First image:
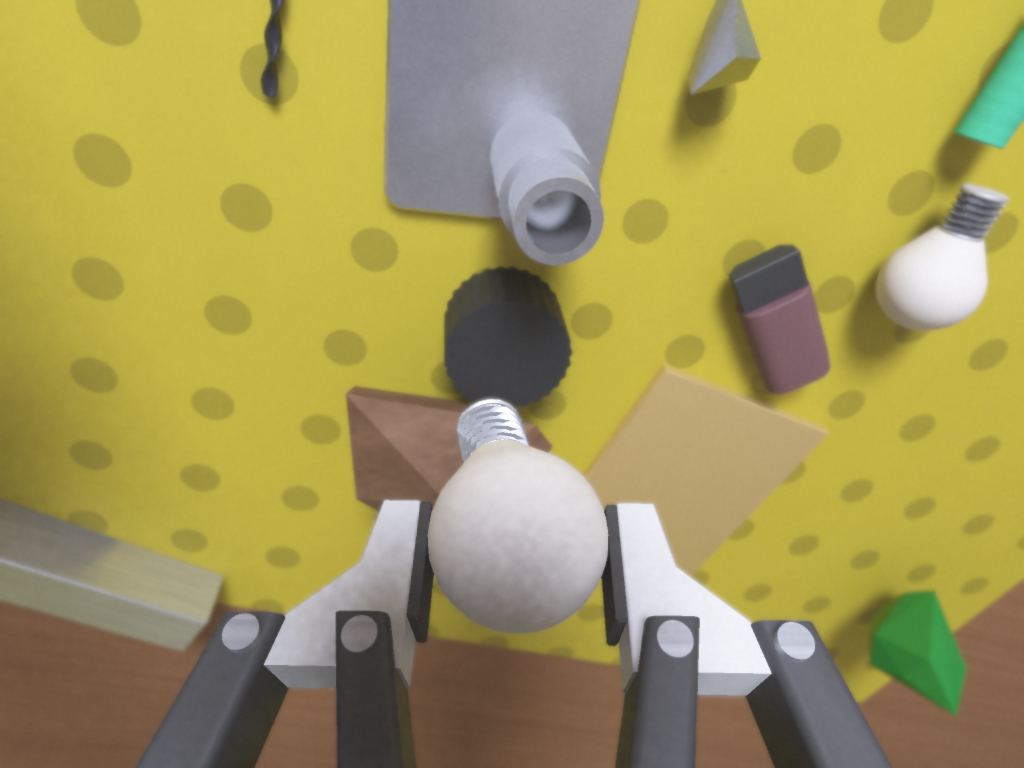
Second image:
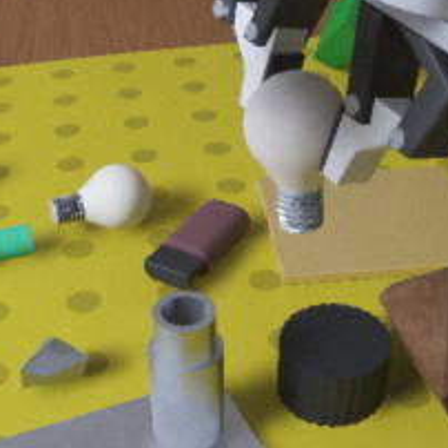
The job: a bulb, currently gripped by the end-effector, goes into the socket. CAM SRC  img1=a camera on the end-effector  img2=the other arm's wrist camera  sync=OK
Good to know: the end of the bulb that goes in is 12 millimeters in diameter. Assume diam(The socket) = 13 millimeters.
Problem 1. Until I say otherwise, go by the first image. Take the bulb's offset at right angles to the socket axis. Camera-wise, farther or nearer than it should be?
Farther
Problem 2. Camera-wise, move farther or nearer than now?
Nearer
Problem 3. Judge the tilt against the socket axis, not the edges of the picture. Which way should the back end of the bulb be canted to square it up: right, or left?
It should be canted left.
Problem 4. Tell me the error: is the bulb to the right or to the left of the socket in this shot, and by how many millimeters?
To the left, 21 millimeters
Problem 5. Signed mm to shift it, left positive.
-21 mm
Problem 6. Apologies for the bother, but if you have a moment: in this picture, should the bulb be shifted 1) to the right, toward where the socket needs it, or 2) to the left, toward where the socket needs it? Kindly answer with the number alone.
1
